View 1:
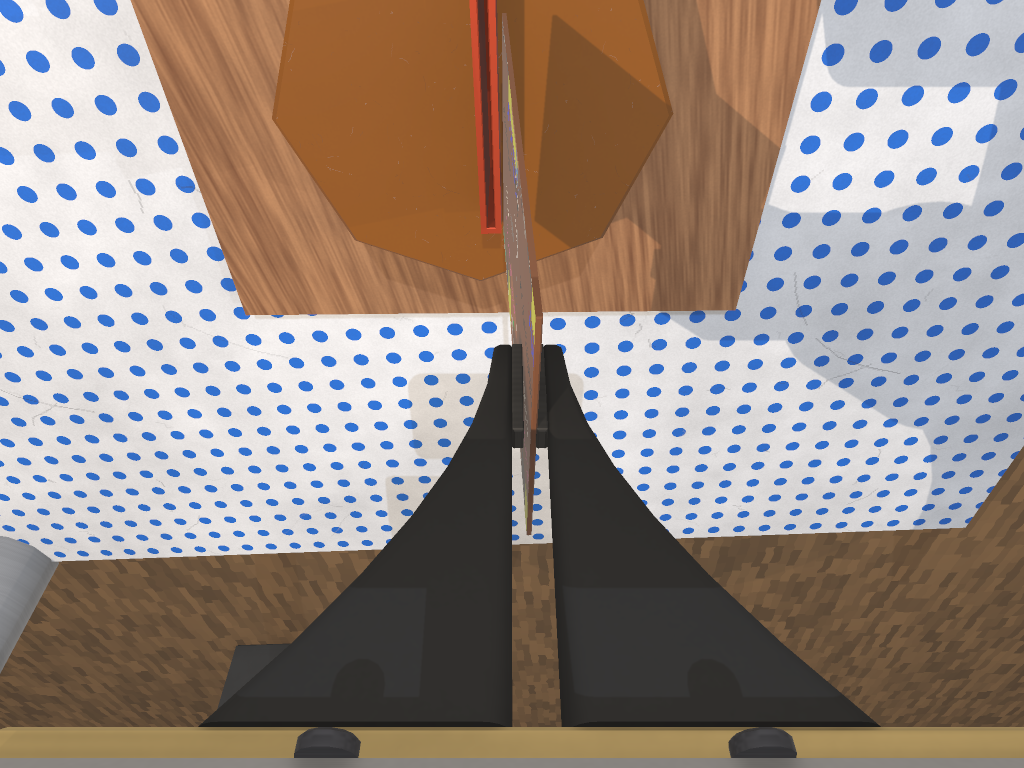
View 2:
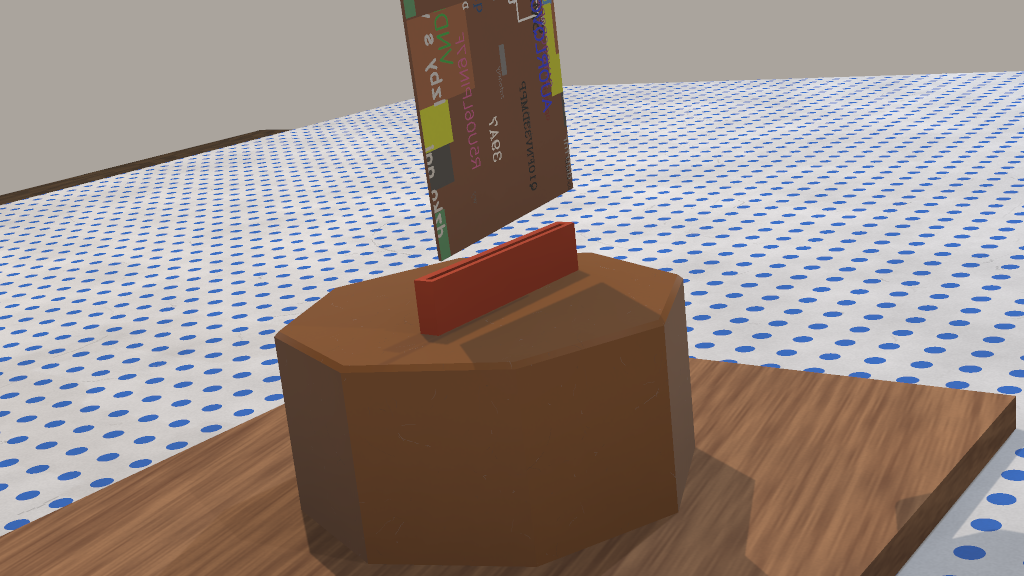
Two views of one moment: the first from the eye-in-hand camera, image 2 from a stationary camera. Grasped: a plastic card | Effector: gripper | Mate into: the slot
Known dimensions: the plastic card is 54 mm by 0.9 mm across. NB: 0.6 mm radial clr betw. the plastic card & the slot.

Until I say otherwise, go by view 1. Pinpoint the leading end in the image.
(504, 138)
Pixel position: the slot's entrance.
(487, 125)
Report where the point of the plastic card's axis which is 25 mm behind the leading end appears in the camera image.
(510, 203)
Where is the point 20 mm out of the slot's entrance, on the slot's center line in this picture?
(484, 165)
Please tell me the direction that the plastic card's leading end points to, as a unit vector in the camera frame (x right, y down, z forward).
[-0.06, -0.77, 0.64]
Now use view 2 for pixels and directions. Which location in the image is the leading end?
(510, 222)
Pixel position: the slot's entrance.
(499, 249)
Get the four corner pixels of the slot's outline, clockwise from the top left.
(424, 278), (558, 223), (564, 223), (431, 278)
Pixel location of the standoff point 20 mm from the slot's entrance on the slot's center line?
(490, 168)
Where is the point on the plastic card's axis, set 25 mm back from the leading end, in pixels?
(497, 121)
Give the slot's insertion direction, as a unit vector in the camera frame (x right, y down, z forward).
[0.10, 0.96, 0.26]
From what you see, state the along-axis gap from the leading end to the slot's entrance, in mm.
6.9
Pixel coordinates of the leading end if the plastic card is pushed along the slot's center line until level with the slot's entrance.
(513, 250)
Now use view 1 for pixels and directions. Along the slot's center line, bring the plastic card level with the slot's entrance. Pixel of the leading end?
(505, 125)
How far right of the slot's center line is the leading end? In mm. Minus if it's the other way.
+4.2
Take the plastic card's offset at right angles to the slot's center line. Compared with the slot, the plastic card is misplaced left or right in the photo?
Right
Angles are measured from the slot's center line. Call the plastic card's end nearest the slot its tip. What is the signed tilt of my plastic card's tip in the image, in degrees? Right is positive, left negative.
-3°
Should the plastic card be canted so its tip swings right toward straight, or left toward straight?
Right
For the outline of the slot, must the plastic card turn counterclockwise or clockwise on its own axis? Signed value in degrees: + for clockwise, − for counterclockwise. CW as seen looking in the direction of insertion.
-1
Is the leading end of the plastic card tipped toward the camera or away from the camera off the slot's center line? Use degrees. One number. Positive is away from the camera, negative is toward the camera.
-6
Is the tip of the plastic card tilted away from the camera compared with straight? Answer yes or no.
no
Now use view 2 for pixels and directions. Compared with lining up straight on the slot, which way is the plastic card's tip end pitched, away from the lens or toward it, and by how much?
Away from the lens, 6°
